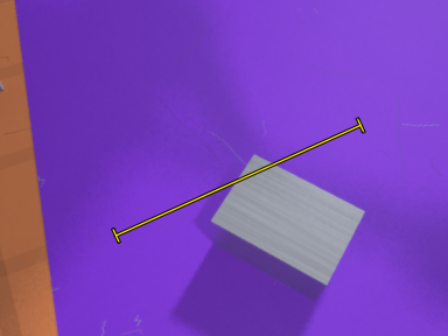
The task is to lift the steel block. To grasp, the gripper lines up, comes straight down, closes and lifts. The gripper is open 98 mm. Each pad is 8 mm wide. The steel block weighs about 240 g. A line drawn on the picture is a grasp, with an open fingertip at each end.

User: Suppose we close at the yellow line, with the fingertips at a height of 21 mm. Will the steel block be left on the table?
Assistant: Yes
